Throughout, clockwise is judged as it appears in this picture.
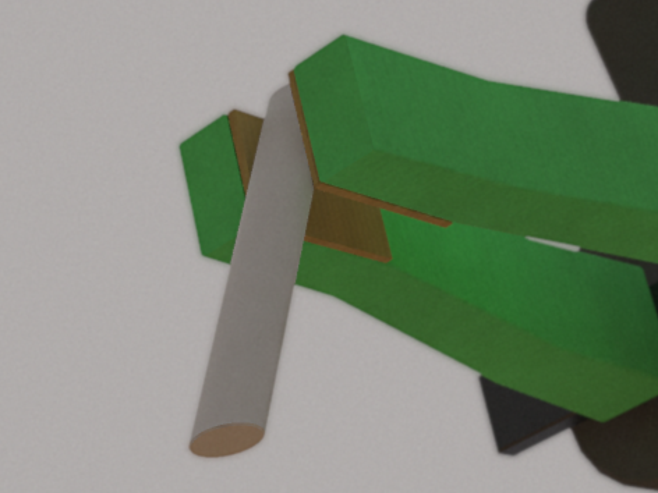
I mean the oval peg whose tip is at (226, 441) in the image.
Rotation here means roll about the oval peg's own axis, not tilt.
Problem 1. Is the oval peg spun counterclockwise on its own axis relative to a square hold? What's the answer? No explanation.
No
